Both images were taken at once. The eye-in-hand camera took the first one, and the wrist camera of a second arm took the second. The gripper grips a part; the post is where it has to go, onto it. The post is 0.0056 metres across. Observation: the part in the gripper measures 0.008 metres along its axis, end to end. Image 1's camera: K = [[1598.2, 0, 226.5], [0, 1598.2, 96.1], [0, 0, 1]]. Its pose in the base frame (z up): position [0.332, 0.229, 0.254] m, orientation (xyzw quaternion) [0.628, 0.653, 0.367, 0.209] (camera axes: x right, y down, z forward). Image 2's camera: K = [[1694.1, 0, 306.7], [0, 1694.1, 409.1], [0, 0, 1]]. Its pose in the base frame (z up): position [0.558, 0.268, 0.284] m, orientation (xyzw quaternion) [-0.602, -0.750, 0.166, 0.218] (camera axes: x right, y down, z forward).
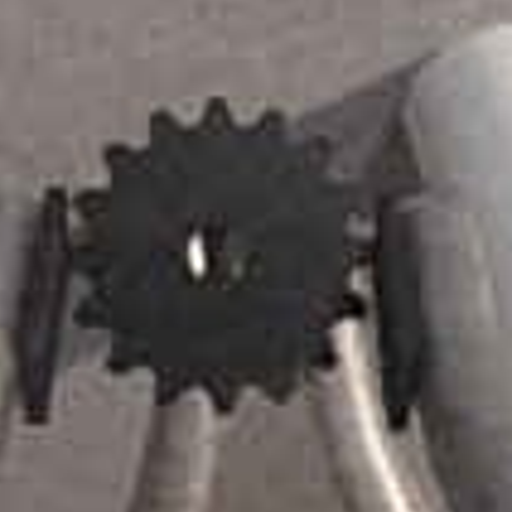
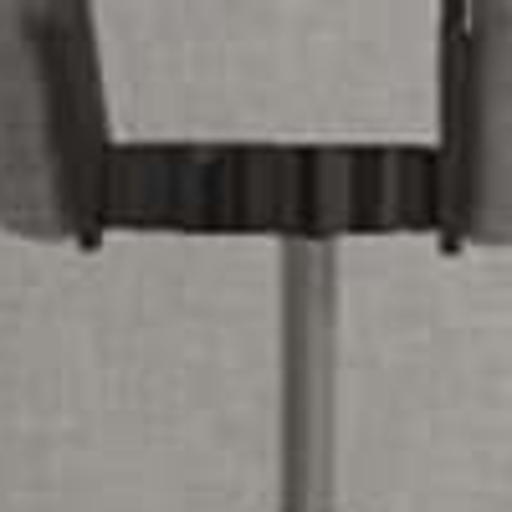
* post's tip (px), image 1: [254, 243]
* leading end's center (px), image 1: [220, 250]
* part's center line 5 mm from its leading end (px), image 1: [220, 254]
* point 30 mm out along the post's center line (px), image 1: [260, 274]
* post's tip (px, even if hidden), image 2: [309, 234]
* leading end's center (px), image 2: [270, 229]
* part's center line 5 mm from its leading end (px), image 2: [271, 175]
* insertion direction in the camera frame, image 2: [-0.01, 0.99, 0.16]
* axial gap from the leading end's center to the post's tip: 0.5 mm
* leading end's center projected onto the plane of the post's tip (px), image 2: [270, 235]
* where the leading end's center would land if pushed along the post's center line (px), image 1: [220, 250]
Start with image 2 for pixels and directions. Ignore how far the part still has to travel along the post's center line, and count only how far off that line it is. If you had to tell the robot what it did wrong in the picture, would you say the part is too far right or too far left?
I'd say it's too far left.
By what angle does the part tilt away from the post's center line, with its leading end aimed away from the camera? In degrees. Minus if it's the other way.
-1.1
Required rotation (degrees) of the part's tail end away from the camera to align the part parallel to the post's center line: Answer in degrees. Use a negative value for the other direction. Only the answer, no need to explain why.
-1.1
